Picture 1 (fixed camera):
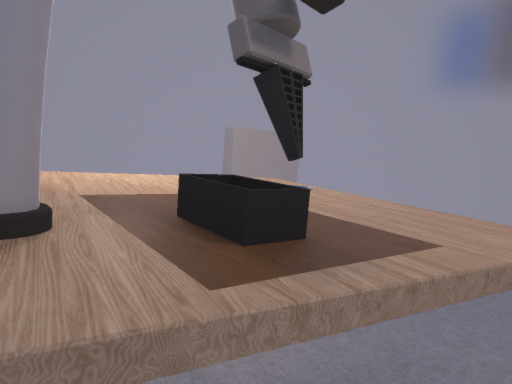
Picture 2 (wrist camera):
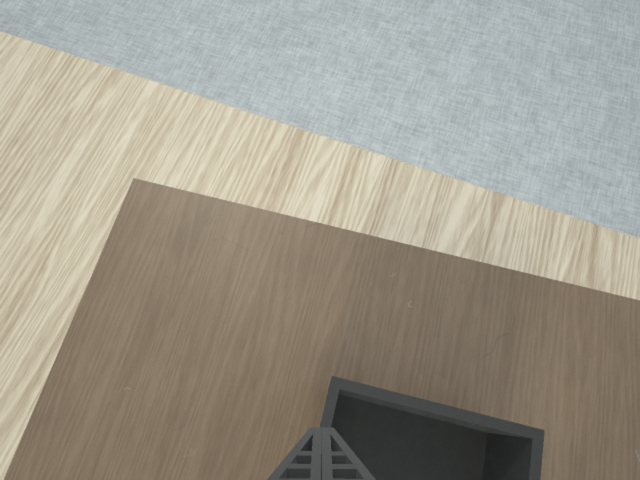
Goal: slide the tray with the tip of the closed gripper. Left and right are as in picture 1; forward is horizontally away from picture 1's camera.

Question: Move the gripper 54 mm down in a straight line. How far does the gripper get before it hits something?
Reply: About 28 mm
